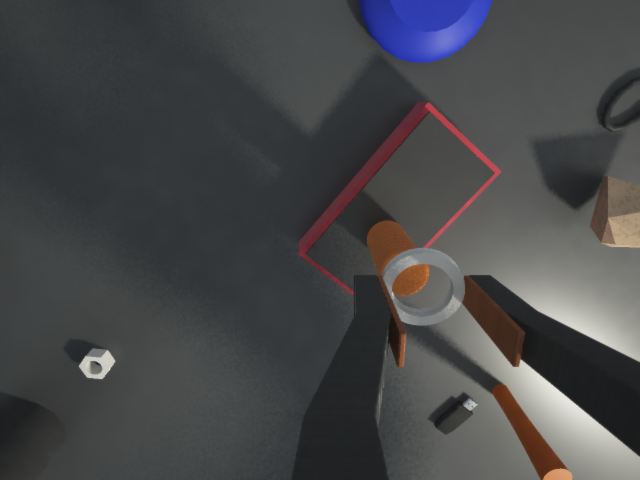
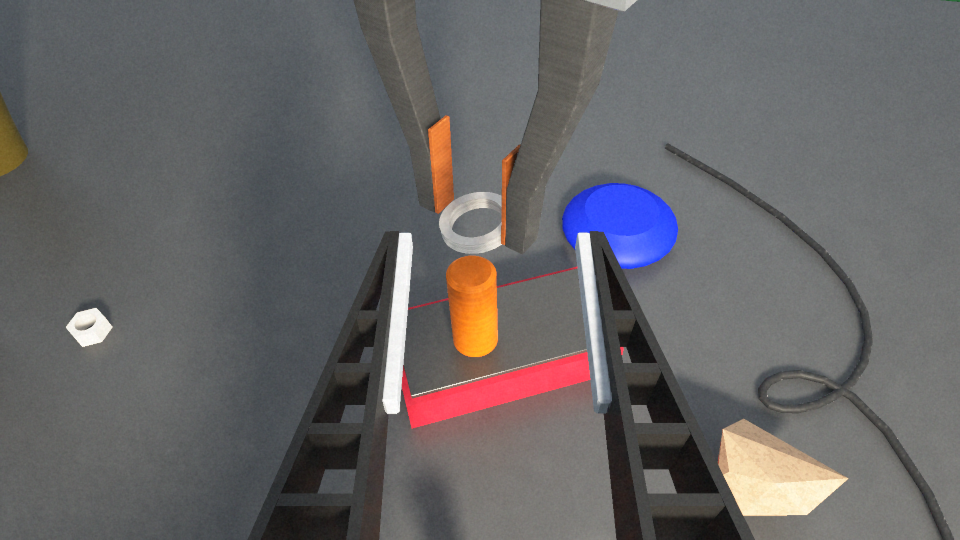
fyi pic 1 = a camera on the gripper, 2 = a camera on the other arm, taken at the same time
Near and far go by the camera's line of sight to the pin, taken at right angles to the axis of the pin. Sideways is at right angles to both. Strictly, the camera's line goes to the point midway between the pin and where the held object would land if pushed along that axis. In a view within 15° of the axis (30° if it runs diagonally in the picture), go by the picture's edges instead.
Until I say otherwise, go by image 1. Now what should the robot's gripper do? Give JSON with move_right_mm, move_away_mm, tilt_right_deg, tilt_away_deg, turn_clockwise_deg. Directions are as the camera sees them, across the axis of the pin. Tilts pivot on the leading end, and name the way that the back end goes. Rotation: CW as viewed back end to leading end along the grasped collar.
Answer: {"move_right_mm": -3.3, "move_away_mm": 4.9, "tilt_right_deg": 8, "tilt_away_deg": 0, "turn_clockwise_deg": 0}
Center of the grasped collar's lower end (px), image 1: (420, 283)
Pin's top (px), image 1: (405, 275)
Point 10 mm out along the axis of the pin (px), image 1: (411, 286)
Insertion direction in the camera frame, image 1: [-0.01, -0.33, 0.95]
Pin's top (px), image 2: (470, 270)
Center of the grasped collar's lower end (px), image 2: (478, 226)
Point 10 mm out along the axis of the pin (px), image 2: (469, 253)
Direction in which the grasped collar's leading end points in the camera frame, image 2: [0.18, 0.66, 0.73]
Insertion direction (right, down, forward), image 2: [0.03, 0.66, 0.75]
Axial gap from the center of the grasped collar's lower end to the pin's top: 19.8 mm
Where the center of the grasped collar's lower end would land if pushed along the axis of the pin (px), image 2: (480, 261)
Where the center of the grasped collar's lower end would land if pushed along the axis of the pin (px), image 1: (407, 262)
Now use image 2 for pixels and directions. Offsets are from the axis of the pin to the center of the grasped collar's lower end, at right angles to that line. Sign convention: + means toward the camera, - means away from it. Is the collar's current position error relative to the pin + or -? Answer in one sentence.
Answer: The error is -.
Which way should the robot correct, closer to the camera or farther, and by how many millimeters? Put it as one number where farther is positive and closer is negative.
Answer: -4.4 mm
